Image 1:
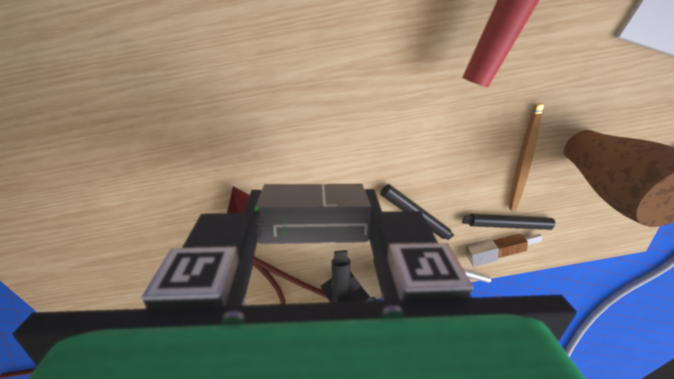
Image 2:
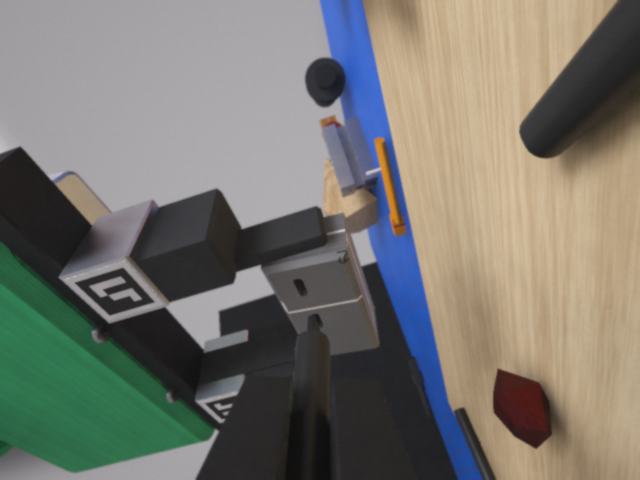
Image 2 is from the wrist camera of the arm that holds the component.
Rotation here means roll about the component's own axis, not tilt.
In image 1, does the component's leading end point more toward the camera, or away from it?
Toward
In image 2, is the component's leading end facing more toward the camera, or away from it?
Away
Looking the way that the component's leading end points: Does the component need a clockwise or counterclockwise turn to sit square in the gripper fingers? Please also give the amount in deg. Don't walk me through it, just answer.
Clockwise, 16.1°
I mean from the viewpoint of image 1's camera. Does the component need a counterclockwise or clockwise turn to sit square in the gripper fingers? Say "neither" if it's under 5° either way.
Counterclockwise
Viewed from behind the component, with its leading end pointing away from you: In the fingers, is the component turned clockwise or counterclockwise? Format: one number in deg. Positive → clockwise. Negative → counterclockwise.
-16.1
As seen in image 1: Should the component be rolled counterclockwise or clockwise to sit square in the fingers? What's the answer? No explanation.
Counterclockwise
